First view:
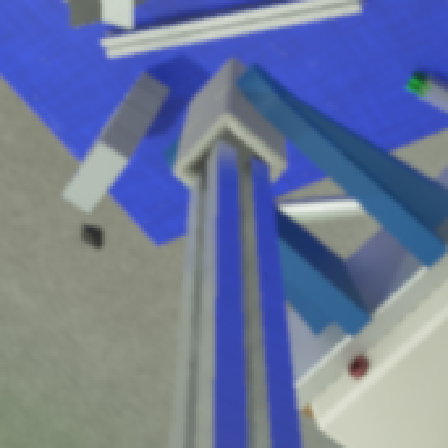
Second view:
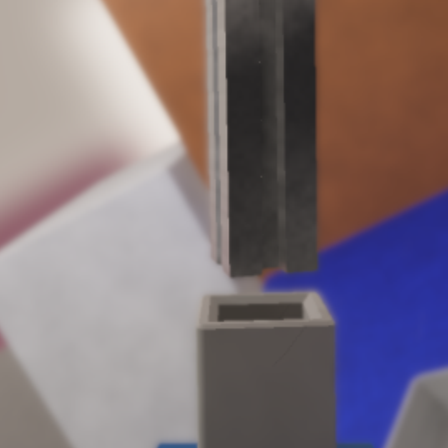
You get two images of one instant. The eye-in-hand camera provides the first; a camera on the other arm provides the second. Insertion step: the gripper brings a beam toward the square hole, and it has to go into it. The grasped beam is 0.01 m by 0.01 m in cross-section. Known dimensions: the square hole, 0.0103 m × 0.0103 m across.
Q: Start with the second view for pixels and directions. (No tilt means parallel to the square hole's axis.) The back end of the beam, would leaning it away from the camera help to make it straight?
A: Yes

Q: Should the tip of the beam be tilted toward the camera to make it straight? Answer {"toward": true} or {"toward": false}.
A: {"toward": true}

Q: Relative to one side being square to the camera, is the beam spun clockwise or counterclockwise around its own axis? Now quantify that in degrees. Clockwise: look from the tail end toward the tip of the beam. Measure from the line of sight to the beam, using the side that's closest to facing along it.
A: Counterclockwise, 16 deg

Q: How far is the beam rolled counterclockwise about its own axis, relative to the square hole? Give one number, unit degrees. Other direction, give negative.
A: 13
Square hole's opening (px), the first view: (230, 168)
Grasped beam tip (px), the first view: (229, 176)
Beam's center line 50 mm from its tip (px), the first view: (231, 301)
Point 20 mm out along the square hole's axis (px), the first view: (227, 205)
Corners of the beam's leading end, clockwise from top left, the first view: (218, 139), (269, 165), (241, 213), (190, 187)
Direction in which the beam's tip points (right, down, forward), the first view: [0.00, -0.28, 0.96]
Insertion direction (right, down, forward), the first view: [0.03, -0.25, 0.97]
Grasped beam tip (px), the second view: (262, 264)
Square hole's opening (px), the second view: (262, 306)
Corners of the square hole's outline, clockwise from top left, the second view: (218, 297), (302, 294), (312, 316), (217, 319)
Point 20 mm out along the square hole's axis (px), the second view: (260, 131)
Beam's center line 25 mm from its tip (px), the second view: (258, 44)
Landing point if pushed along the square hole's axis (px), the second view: (262, 306)
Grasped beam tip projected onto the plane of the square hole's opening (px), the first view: (230, 168)
